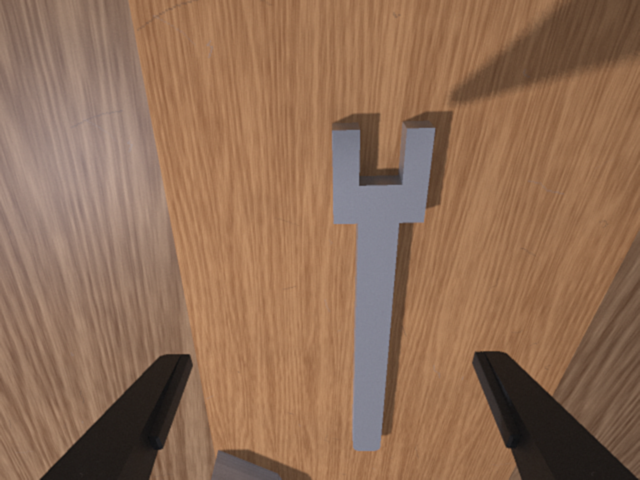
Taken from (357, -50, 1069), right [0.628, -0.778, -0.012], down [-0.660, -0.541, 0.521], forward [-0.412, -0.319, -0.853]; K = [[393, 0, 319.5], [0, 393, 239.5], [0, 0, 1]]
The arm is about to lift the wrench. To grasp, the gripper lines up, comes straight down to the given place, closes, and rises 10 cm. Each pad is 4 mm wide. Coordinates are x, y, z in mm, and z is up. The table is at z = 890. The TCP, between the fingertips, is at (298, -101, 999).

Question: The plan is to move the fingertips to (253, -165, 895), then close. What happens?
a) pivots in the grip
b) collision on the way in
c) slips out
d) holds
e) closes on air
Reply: d

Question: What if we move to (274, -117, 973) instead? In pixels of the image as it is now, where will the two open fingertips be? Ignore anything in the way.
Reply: (220, 358) and (423, 356)

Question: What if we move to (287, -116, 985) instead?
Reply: (231, 364) and (461, 362)
